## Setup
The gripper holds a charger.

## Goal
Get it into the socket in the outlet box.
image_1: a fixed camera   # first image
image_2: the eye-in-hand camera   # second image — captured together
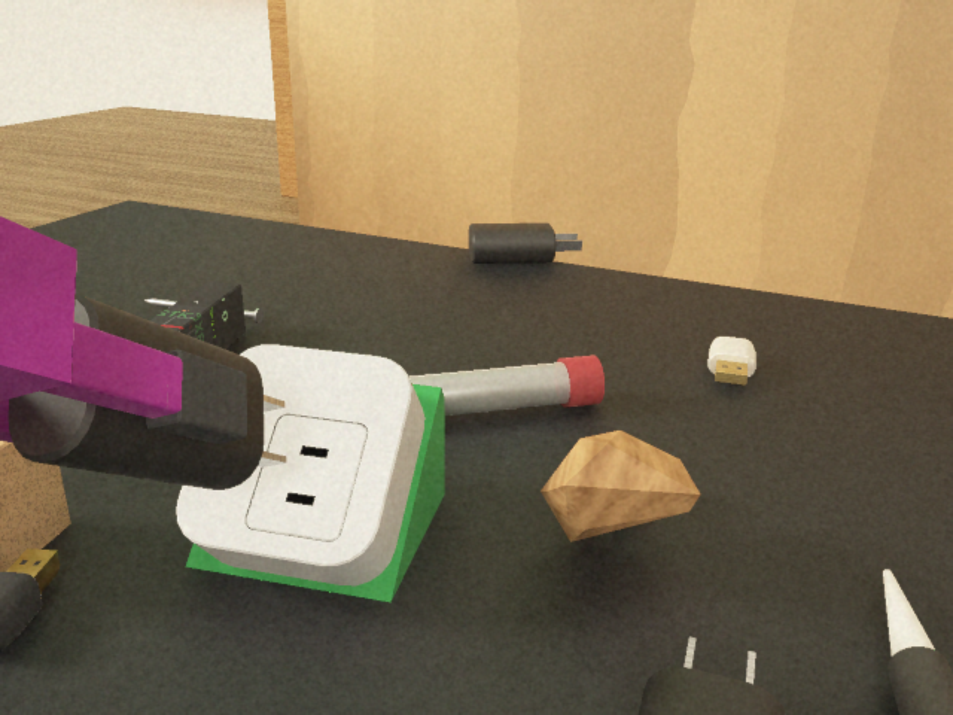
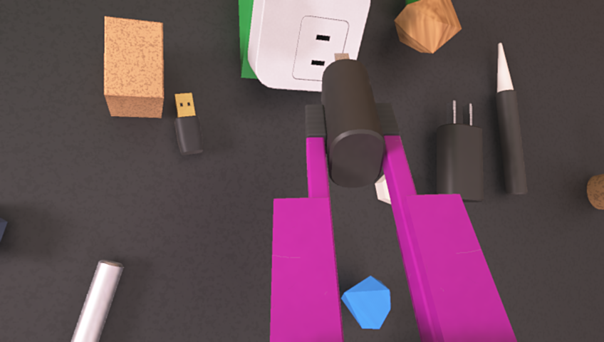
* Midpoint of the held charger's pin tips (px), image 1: (275, 434)
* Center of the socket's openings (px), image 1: (307, 475)
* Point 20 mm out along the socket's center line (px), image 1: (281, 444)
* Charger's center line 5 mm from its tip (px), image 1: (261, 430)
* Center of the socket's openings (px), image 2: (320, 50)
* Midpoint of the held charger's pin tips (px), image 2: (340, 66)
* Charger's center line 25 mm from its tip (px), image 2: (345, 99)
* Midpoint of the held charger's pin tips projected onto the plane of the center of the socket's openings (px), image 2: (321, 50)
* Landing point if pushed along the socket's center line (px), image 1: (308, 474)
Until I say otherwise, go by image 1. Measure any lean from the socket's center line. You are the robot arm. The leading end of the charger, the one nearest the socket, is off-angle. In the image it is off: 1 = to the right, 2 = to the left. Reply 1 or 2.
1
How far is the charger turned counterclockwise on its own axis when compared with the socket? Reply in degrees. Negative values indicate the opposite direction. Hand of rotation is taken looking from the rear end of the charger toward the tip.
13
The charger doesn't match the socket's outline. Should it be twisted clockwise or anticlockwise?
clockwise
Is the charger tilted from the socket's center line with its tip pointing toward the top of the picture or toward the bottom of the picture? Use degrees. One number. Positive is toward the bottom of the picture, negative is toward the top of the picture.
-13
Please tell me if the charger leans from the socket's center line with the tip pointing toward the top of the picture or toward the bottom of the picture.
Up
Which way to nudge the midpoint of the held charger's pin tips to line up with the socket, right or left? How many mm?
0 mm
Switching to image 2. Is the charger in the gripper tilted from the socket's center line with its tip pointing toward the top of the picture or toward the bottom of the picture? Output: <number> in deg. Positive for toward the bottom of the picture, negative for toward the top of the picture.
-13
